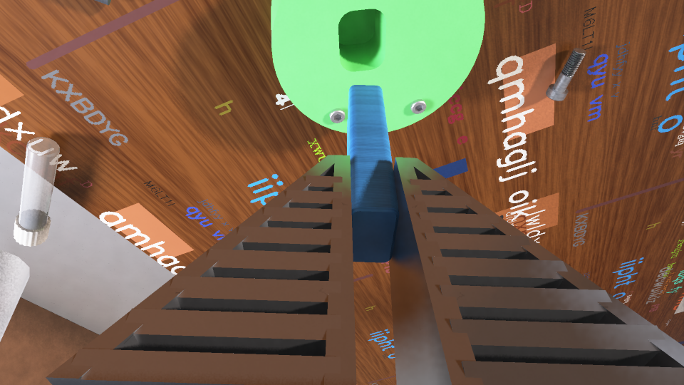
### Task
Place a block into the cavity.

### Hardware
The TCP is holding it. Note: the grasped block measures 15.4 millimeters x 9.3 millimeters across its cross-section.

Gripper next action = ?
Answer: Tilt the block's tail end 6 degrees to the right and 8 degrees further from the camera, pivoting on its tip. Twist it 5 degrees anticlockwise, as seen from its tail end. Move the block 5.8 mm to the right and 3.1 mm further from the camera. Then push it straight in.
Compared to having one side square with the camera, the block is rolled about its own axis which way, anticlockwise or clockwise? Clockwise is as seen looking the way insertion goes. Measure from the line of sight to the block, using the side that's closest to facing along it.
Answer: clockwise
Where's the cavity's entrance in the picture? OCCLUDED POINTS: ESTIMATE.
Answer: (362, 41)
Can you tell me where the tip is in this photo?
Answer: (364, 109)
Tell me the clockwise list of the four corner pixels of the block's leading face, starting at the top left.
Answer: (351, 85), (380, 86), (376, 130), (348, 129)
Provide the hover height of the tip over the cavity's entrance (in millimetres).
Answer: 42.4 mm
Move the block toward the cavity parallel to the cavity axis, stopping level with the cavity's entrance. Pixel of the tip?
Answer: (344, 39)
